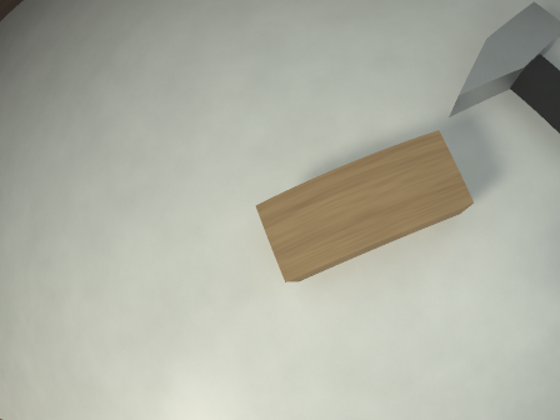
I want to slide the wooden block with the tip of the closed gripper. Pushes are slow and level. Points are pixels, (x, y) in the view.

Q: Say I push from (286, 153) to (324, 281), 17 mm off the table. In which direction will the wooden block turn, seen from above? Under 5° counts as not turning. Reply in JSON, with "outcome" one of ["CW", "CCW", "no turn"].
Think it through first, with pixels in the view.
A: In the view, it goes mostly down.
The center of mass is at (364, 207).
The push's line passes left of the center of mass.
Pushing down, left of the center of mass, turns it counterclockwise.
Answer: {"outcome": "CCW"}
